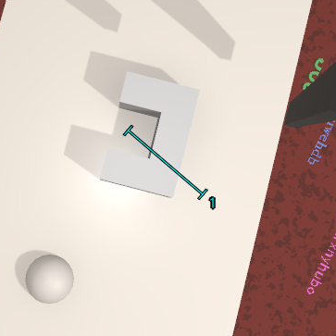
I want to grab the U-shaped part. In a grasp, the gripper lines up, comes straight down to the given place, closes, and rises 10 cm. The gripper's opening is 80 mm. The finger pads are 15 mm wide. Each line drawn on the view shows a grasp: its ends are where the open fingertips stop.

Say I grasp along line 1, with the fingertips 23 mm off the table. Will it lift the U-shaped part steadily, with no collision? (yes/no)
yes
